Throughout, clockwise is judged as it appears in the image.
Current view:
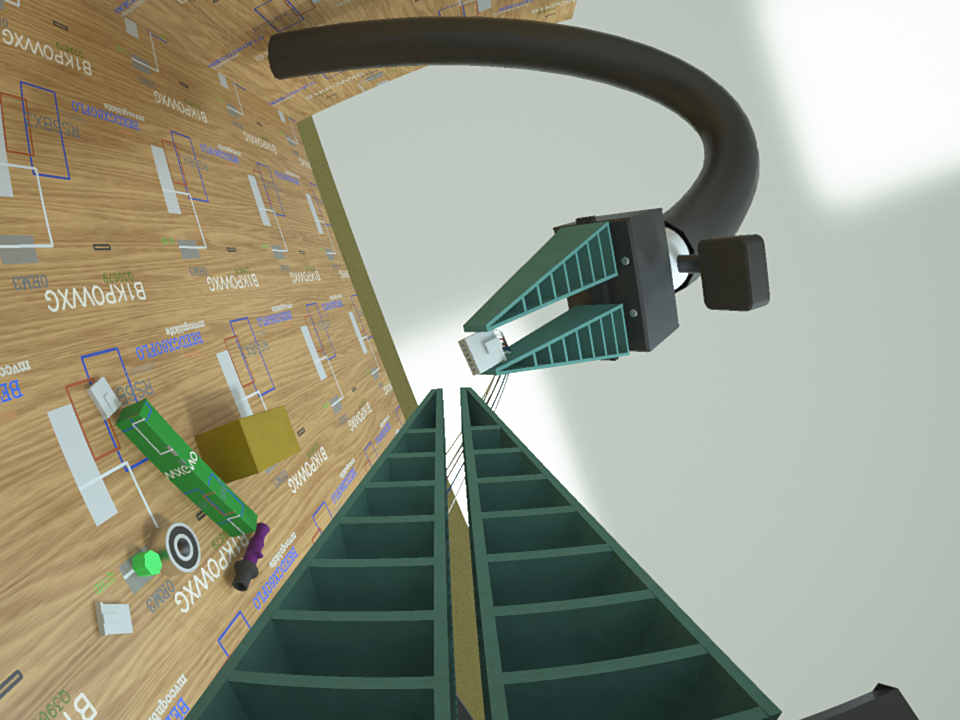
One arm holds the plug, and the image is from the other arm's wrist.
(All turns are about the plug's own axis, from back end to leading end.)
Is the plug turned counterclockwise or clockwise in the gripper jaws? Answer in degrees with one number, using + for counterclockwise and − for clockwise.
16
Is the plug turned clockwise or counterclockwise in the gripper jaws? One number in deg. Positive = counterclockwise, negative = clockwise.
16
